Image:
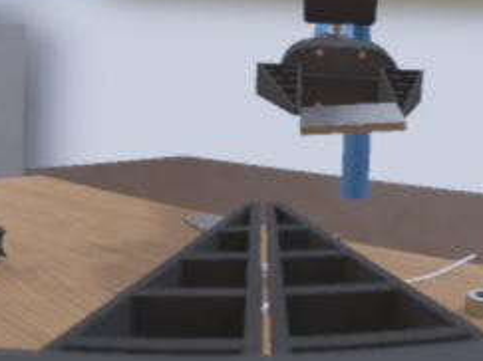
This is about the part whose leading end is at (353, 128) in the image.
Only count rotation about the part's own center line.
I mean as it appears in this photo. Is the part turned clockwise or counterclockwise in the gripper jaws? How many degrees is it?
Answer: Counterclockwise, 5 deg
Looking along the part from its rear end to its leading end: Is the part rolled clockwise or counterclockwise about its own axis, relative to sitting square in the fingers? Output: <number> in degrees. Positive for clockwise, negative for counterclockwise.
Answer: 5
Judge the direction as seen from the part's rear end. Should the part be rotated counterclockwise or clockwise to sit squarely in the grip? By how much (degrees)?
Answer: Counterclockwise, 5 deg
